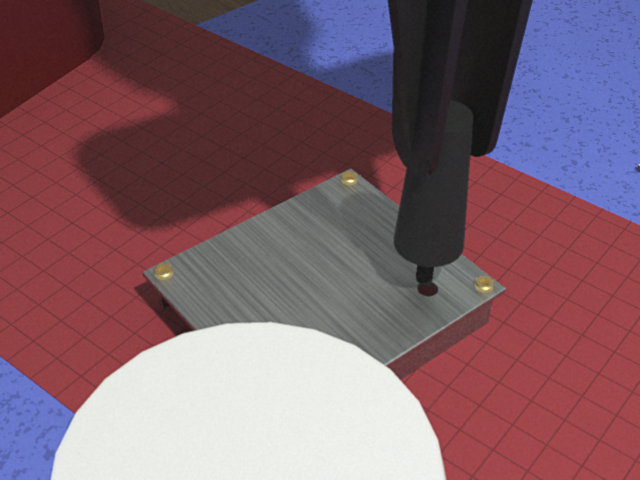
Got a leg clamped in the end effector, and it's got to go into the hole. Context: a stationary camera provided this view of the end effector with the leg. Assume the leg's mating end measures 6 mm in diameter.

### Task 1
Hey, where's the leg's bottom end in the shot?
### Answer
(424, 279)
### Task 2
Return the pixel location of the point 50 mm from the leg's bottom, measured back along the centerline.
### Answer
(438, 165)
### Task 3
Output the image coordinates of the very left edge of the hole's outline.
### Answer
(417, 287)
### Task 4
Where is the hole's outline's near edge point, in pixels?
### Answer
(426, 296)
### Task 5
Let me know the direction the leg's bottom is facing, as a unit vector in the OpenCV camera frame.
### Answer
[-0.01, 0.73, 0.68]
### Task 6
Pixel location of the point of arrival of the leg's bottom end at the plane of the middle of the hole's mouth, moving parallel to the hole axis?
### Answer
(423, 284)
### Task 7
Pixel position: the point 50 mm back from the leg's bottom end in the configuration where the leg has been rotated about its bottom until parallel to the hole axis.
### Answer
(438, 165)
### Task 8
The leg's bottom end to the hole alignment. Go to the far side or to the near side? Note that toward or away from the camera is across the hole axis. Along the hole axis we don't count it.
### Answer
Near side
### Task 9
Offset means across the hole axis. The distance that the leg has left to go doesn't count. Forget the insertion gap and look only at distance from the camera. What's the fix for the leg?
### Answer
Move it toward the camera.
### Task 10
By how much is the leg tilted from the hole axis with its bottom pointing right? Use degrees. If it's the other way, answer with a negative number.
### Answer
0
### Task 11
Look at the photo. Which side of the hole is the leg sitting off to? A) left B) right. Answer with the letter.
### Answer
A
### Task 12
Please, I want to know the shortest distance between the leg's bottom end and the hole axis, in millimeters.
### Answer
2.5 mm
